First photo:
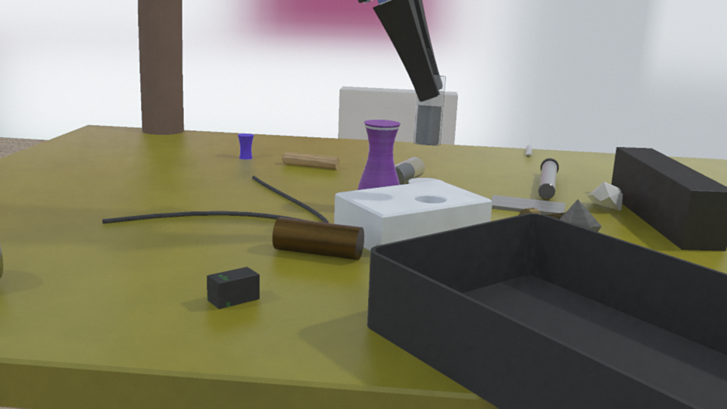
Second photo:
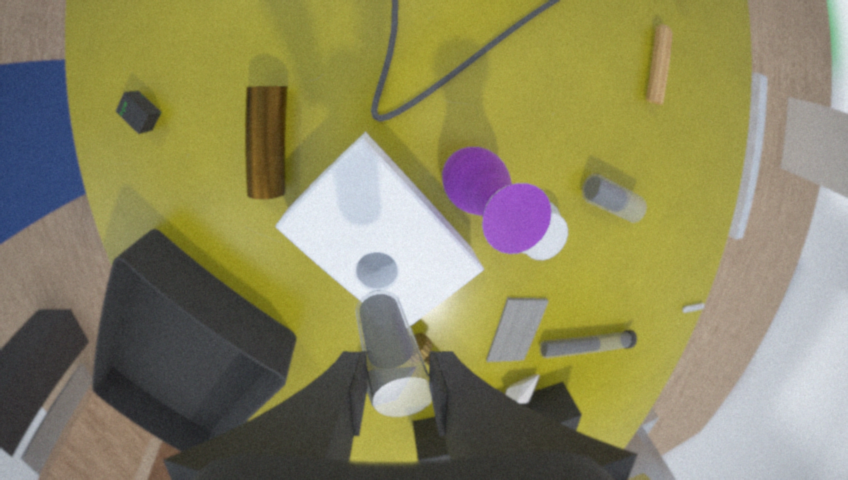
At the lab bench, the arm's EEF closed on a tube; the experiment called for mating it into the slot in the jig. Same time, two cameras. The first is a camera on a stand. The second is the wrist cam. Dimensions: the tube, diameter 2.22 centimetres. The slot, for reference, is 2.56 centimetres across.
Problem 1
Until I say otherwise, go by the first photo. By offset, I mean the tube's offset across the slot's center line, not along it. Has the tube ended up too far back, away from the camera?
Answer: Yes

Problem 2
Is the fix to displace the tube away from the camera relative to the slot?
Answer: No

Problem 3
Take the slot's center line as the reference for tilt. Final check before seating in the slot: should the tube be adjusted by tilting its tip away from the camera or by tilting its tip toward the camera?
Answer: It should be adjusted by tilting its tip 8.2° away from the camera.

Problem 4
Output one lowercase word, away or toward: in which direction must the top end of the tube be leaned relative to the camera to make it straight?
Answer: toward

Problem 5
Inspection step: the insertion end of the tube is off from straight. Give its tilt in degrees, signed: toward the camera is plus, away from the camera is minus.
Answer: 8.2°

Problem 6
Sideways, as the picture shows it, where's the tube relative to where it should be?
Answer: Too far left
